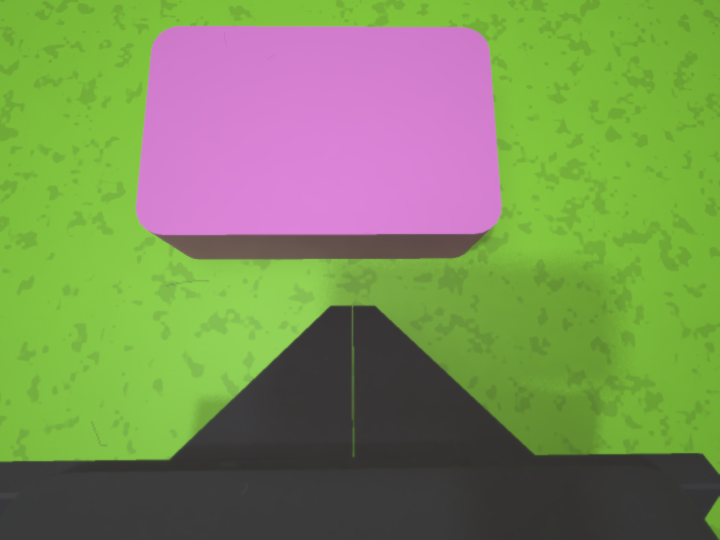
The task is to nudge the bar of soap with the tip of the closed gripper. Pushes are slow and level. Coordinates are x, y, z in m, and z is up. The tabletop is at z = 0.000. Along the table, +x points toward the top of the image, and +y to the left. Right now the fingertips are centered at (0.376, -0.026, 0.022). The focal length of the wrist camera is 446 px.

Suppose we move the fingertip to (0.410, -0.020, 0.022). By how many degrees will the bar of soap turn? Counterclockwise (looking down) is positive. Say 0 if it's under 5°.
0
